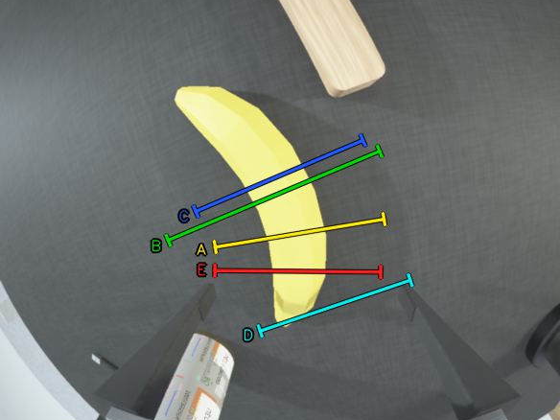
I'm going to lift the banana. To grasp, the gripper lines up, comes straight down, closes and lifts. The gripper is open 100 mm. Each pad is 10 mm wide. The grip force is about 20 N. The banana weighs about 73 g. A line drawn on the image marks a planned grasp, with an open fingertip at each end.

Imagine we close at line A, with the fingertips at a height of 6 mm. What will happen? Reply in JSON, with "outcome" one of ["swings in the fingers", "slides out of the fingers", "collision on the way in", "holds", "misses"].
{"outcome": "holds"}
